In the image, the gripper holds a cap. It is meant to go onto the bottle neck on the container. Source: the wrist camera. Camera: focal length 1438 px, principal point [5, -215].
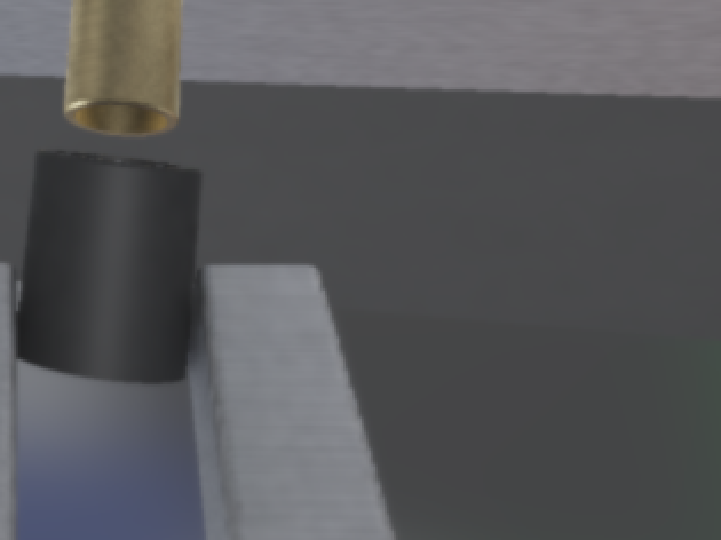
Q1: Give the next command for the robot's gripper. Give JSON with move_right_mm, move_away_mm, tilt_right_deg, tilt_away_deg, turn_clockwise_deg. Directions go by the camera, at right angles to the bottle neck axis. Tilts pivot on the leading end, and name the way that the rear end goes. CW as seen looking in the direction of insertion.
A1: {"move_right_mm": 0.0, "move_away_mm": 2.4, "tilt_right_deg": 2, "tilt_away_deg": -18, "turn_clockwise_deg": 0}
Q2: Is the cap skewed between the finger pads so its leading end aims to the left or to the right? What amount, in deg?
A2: right, 6 degrees
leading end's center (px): [119, 159]
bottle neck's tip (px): [120, 119]
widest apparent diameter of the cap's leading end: 169 px
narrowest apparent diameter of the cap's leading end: 6 px
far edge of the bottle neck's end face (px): [119, 136]
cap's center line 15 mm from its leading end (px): [101, 344]
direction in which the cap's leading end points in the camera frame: [0.12, -0.97, 0.21]
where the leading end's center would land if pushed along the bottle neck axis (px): [121, 111]
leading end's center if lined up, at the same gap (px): [118, 166]
